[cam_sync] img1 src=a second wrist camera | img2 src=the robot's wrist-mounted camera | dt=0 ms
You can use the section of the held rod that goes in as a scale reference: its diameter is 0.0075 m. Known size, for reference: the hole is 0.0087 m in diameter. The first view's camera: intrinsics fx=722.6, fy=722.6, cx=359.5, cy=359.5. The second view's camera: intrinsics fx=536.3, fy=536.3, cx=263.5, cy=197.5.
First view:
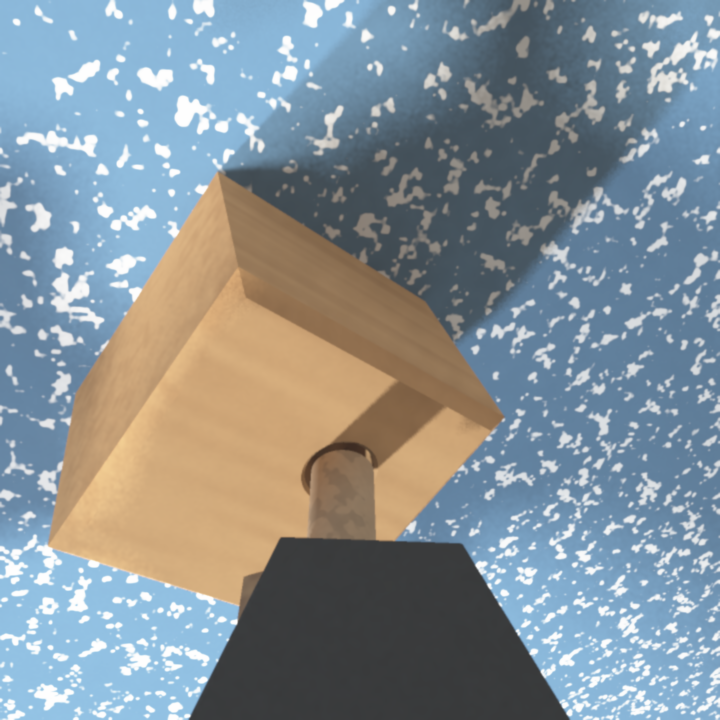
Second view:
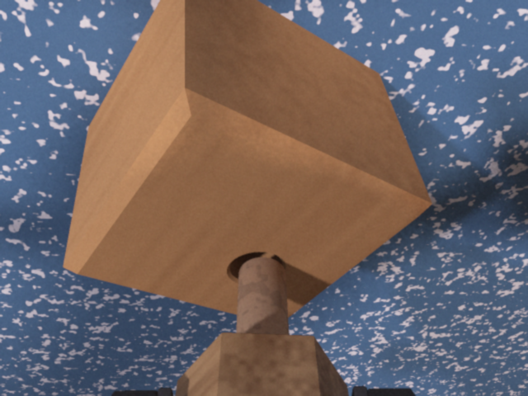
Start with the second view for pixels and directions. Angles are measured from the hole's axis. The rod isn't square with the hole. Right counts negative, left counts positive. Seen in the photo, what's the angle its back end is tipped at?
4.3°
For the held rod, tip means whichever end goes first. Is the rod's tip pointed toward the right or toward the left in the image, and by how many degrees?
Toward the right, 4.3°
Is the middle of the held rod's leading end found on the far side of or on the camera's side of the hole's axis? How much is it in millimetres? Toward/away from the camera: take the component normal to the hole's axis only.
0.1 mm to the far side
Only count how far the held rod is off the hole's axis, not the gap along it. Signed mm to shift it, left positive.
0.8 mm
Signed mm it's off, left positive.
-0.8 mm
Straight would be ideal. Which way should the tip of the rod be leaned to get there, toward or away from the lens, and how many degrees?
Toward the lens, 12.7°
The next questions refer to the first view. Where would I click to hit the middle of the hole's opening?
x=340, y=473
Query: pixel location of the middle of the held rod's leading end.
x=342, y=473
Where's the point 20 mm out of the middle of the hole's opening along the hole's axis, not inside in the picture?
x=381, y=601
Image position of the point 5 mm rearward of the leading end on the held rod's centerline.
x=342, y=504
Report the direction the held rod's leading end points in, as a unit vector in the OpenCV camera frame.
[-0.01, -0.58, 0.81]
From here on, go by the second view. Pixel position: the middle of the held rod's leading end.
x=262, y=274
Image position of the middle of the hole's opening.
x=256, y=269
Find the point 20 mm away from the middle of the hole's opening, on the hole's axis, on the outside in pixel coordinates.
x=269, y=390
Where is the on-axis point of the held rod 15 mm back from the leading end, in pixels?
x=262, y=350
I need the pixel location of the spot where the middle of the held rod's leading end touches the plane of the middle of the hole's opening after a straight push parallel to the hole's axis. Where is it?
x=261, y=269
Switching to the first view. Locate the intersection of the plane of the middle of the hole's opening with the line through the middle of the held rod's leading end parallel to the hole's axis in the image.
x=340, y=467
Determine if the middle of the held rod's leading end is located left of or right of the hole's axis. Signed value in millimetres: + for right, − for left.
0.3
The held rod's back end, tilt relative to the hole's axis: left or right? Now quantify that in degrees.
13.3° left
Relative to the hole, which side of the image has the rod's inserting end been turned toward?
Right
